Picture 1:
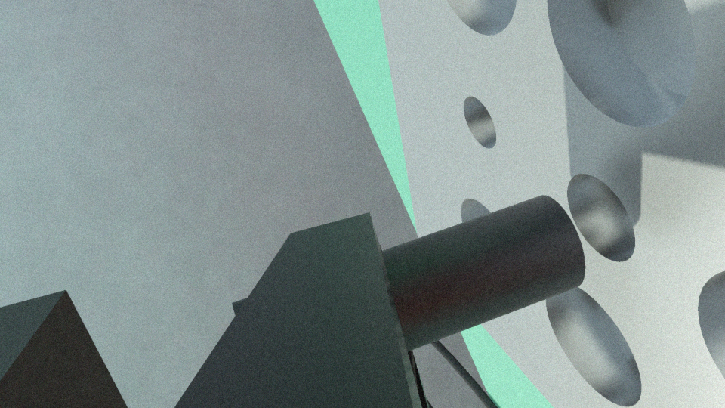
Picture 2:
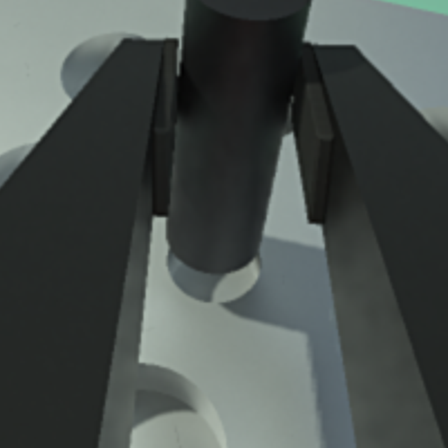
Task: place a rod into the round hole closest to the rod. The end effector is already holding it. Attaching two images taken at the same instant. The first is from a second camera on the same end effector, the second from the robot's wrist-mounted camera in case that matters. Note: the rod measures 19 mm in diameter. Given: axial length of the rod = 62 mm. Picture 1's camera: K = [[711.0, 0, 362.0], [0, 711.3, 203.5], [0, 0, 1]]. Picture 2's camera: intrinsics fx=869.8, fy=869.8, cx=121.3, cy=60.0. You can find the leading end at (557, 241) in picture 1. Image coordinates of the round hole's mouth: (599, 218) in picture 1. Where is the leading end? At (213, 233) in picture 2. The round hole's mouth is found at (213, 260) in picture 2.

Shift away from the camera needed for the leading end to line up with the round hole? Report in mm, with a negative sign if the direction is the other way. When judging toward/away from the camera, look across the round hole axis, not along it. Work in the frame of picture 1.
0.1
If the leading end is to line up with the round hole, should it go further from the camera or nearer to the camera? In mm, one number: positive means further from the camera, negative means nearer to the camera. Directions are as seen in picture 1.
0.1
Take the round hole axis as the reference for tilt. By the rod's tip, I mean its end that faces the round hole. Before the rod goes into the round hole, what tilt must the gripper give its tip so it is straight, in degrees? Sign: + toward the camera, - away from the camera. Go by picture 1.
-2°
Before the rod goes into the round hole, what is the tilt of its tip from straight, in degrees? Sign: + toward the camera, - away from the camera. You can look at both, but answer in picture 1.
+2°
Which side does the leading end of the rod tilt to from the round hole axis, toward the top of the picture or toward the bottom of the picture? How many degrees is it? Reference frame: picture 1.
8 deg down
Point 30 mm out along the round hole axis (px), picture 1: (473, 286)
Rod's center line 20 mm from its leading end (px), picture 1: (464, 275)
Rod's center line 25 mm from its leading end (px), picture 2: (225, 148)
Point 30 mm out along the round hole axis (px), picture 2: (212, 175)
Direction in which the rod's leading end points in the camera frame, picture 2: [-0.02, 0.74, 0.67]
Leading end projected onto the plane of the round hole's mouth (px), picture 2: (213, 260)
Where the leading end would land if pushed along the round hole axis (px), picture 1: (600, 218)
